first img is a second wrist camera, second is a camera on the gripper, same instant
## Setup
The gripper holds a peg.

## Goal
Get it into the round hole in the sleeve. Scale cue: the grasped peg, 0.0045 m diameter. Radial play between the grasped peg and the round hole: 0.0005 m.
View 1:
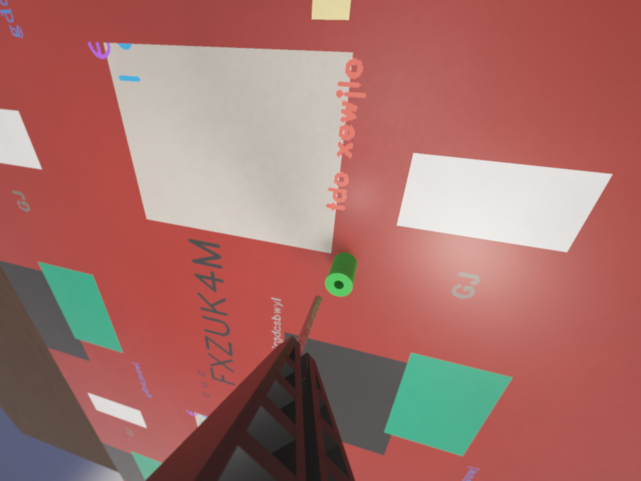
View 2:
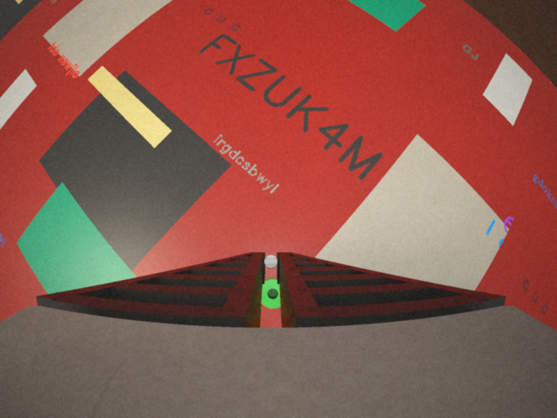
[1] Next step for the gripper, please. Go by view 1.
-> Move the peg 8 mm to the right and 13 mm nearer to the camera. Then push it straight in.
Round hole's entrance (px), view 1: [338, 285]
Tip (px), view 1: [318, 298]
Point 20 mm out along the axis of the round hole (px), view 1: [331, 308]
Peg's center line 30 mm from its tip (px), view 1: [302, 338]
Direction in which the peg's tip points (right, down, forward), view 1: [0.24, -0.42, 0.88]
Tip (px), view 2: [270, 264]
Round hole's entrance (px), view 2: [272, 293]
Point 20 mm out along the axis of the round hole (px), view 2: [273, 296]
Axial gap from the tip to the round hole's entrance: 2 mm
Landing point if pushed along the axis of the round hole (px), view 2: [270, 264]
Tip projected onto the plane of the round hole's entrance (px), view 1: [318, 297]
